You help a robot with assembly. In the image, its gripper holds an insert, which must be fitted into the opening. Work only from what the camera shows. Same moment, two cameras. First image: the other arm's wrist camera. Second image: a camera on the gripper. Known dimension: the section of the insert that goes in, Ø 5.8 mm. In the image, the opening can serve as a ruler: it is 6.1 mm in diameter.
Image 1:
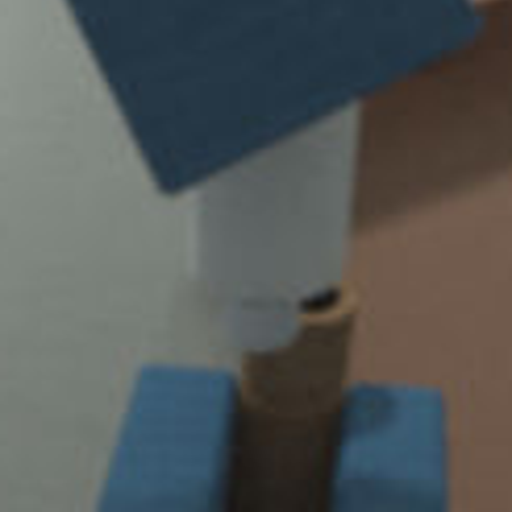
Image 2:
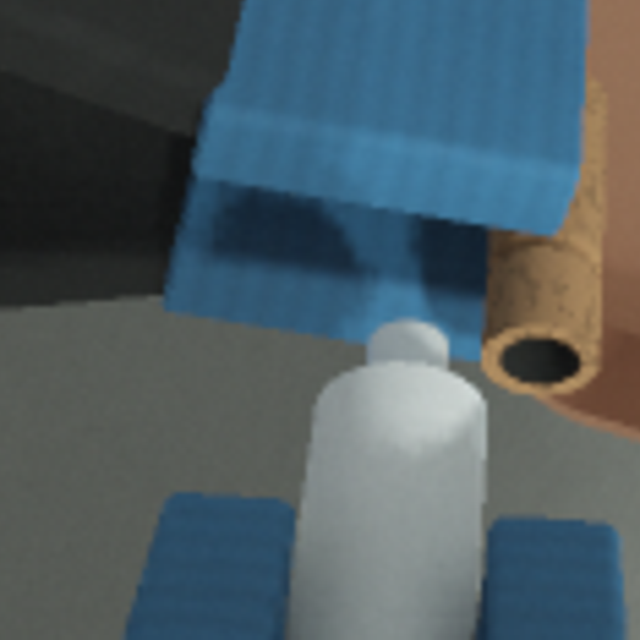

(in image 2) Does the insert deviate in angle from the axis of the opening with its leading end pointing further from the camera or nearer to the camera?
Further
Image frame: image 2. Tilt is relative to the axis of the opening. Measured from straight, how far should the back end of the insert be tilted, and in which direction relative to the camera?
2°, away from the camera
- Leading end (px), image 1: x=259, y=331
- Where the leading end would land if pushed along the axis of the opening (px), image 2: x=411, y=316
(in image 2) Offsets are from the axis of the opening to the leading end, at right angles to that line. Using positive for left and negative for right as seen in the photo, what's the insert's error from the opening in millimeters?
+9.6 mm
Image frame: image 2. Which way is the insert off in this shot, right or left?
It's off to the left.
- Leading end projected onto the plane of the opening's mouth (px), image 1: x=256, y=359
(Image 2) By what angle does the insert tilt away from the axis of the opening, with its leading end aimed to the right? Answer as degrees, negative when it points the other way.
-1
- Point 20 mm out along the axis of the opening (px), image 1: x=335, y=56
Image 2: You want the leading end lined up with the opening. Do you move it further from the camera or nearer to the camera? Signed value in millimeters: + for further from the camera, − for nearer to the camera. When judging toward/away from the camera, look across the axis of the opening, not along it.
4.6
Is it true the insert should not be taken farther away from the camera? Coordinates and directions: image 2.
No
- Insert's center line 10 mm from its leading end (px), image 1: x=271, y=201
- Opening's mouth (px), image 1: x=304, y=294
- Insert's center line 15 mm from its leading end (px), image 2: x=386, y=559
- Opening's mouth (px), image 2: x=540, y=361
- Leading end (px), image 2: x=408, y=344
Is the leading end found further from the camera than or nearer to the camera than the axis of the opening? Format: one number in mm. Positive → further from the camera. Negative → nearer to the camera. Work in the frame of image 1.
-10.2
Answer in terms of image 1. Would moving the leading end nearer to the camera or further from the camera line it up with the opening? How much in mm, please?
Further, 10.2 mm
